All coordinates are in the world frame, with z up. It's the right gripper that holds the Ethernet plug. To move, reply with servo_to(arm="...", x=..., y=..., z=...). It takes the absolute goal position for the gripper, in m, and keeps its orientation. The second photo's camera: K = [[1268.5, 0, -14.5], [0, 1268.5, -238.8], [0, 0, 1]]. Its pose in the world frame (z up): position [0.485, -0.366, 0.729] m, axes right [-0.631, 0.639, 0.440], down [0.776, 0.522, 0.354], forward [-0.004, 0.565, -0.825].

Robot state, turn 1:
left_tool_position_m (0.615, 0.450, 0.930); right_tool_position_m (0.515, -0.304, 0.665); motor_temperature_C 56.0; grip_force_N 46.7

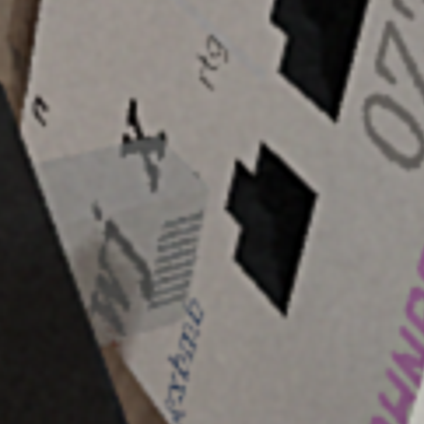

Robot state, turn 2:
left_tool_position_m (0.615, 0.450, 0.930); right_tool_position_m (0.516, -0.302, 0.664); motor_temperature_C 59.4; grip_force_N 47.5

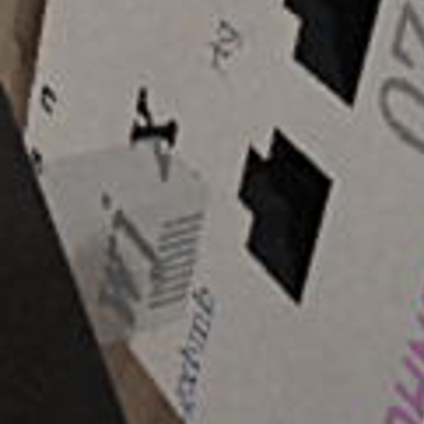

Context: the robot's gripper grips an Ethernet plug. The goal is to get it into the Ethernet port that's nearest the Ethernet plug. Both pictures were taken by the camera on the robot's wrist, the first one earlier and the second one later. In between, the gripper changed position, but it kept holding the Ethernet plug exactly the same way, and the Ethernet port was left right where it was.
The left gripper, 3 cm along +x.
servo_to(arm="left", x=0.645, y=0.450, z=0.930)
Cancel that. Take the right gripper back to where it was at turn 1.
servo_to(arm="right", x=0.515, y=-0.304, z=0.665)
